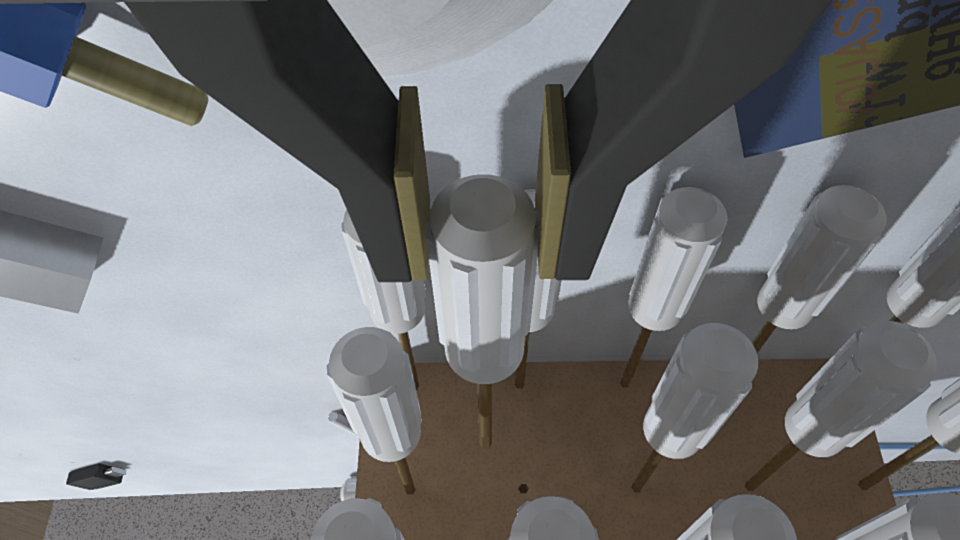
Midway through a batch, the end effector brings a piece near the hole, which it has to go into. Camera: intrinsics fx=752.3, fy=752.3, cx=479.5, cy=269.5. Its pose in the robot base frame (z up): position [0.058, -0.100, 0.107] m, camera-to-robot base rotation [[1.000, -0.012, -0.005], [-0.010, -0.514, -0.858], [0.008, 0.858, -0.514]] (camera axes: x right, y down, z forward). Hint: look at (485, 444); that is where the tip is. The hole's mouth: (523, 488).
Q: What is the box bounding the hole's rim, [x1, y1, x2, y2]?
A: [518, 483, 528, 493]
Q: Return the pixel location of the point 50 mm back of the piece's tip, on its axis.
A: (484, 366)
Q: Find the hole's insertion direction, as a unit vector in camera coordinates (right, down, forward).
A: [0.01, 0.51, 0.86]
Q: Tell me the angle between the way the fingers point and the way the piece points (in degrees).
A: 0°
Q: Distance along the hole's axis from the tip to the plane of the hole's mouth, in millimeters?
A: Can't tell exactly from nearly end-on: probably 39 to 64 mm. A side view would settle it.
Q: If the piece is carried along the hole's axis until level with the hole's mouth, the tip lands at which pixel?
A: (486, 491)
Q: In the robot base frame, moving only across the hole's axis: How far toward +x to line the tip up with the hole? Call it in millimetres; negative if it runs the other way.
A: 11.8
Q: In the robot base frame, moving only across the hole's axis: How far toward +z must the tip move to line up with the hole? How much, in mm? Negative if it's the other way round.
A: -0.8
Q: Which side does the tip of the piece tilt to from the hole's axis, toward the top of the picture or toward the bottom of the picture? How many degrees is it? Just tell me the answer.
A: 0°
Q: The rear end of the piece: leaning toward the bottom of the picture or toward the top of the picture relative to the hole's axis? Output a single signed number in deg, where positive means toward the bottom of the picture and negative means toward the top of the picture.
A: 0
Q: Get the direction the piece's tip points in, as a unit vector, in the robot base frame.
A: [0.00, -1.00, 0.00]
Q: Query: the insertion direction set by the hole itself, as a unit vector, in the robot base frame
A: [0.00, -1.00, 0.00]
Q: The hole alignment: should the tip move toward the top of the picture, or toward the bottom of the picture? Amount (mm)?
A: up, 0.9 mm
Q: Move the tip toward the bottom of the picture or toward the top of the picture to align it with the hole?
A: up
